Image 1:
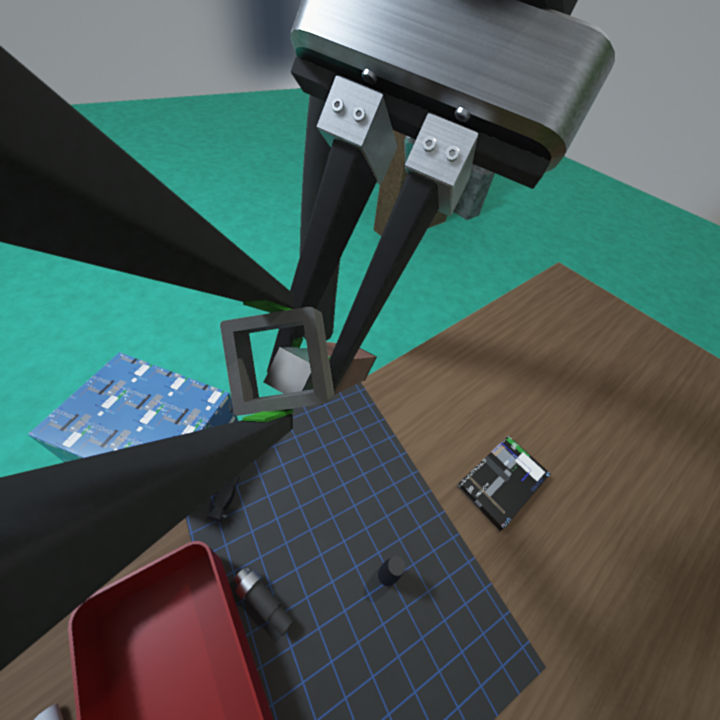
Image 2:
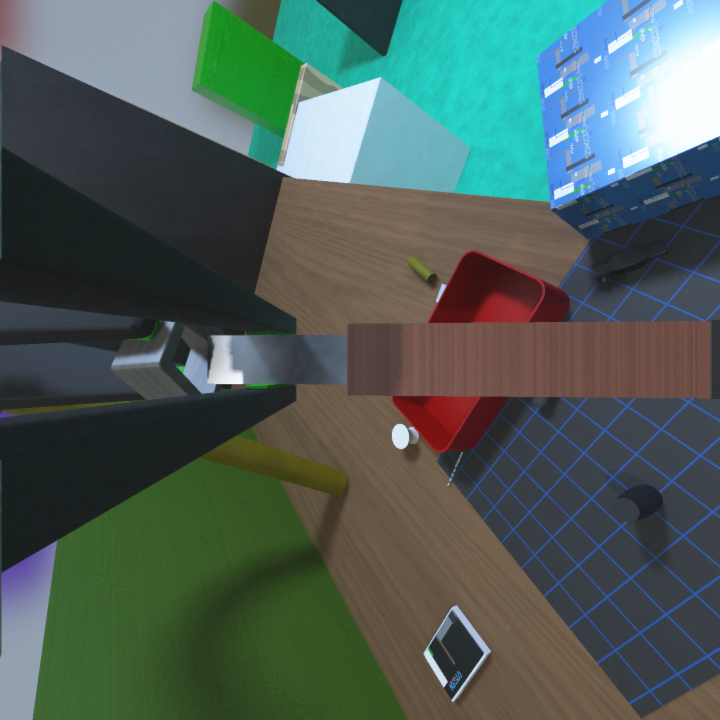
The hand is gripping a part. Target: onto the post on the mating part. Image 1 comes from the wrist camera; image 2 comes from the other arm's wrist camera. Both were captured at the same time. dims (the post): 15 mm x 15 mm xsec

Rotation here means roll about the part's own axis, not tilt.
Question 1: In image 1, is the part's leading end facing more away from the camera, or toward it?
Away

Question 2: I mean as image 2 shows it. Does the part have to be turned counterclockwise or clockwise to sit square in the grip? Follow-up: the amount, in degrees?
Counterclockwise, 9°
